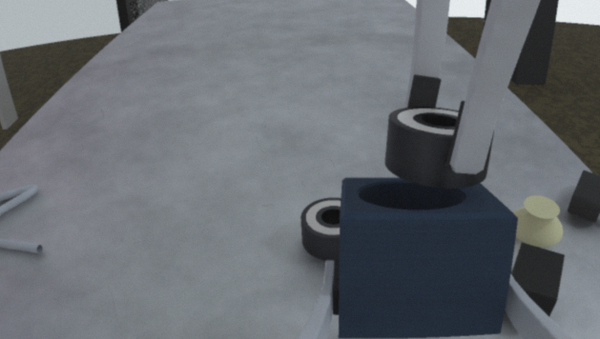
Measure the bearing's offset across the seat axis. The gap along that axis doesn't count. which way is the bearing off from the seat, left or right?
right
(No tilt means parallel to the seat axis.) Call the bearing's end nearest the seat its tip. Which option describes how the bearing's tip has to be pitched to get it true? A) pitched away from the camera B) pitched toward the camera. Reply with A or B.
B
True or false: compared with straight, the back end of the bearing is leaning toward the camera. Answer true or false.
true
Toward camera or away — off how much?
4 mm away from the camera.
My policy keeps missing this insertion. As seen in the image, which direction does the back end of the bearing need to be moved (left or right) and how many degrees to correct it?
Left, 5 degrees
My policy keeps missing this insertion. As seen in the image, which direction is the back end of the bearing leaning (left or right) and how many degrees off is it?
Right, 5 degrees
